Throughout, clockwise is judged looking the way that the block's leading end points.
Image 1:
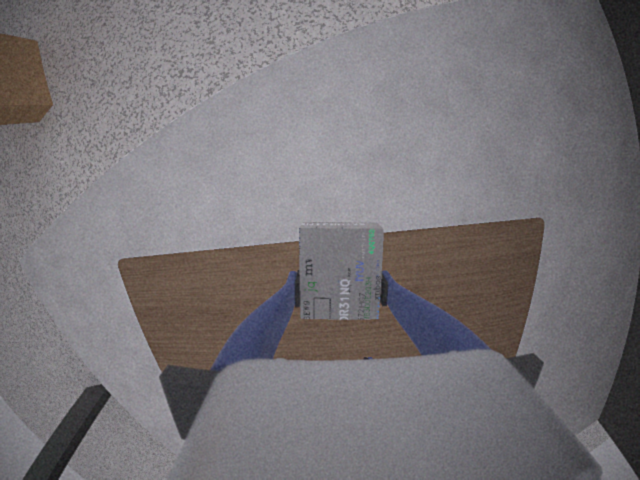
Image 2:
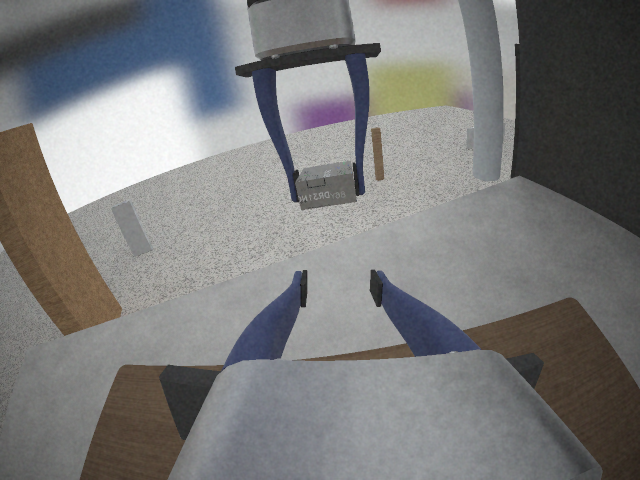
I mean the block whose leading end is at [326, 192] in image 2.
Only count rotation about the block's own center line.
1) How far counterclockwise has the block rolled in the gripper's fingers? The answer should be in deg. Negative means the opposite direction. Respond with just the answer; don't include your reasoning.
-2
